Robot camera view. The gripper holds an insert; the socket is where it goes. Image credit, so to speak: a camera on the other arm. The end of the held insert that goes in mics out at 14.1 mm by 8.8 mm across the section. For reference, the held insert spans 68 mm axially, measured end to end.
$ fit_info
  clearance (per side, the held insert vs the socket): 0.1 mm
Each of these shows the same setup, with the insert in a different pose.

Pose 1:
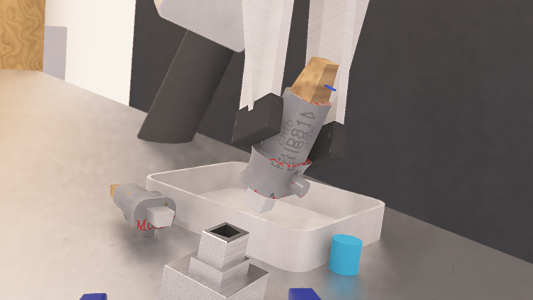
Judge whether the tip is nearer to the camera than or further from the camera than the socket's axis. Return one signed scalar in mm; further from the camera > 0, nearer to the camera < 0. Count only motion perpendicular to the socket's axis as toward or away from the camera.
-5.4
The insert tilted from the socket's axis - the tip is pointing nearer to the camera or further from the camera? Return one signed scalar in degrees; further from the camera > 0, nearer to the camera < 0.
6
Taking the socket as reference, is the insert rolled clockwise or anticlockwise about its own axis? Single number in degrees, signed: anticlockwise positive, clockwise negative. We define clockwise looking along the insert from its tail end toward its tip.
-4
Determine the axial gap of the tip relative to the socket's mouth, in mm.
16.4 mm

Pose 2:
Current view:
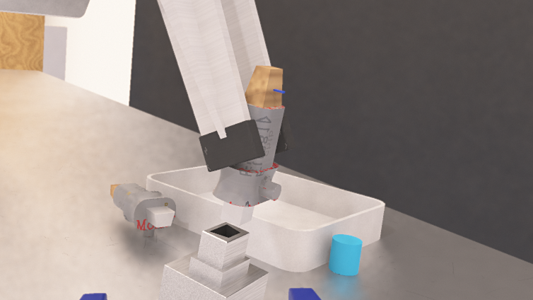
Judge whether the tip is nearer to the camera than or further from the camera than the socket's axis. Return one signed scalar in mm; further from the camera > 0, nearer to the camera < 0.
-2.2
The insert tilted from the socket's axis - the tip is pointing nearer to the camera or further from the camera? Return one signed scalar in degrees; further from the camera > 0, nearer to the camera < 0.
0
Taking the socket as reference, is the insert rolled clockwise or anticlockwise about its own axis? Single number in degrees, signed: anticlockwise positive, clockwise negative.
0
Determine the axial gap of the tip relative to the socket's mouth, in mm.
7.4 mm
